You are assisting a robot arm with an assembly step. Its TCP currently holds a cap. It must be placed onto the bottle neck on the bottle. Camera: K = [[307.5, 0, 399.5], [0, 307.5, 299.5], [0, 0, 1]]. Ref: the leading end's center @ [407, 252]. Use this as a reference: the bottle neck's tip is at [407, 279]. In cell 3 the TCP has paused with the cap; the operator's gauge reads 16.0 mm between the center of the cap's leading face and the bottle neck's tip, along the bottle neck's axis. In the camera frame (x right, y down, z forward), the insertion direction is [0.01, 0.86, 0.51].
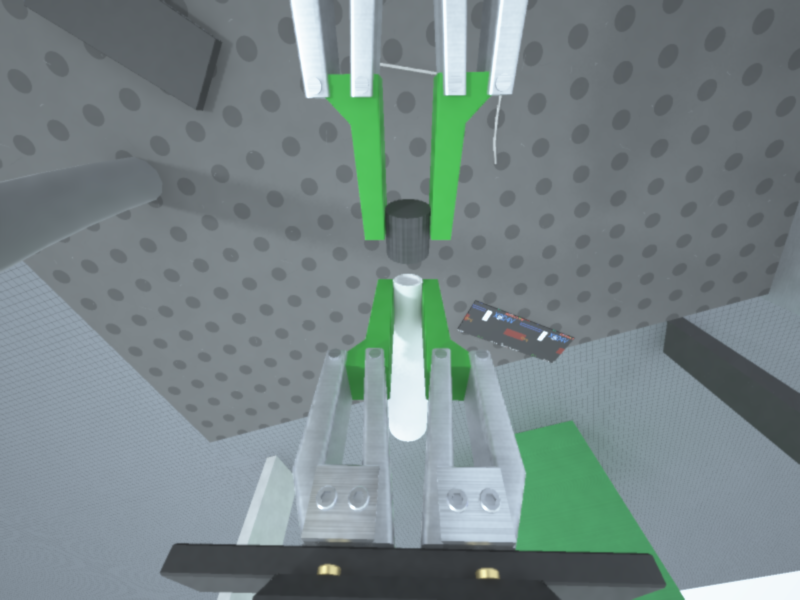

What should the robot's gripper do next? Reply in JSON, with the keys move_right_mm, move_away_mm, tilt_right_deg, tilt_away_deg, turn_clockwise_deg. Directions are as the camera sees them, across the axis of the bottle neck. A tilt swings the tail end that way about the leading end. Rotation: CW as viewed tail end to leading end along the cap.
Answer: {"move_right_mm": 0.1, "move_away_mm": 3.7, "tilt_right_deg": 0, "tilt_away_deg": 10, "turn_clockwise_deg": 0}
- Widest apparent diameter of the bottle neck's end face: 29 px
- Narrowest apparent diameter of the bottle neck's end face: 13 px
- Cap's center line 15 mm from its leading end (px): [407, 222]
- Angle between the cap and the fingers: 9 degrees
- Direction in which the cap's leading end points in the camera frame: [0.02, 0.76, 0.65]
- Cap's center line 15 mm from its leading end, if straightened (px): [407, 220]
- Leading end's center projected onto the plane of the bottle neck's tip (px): [407, 283]
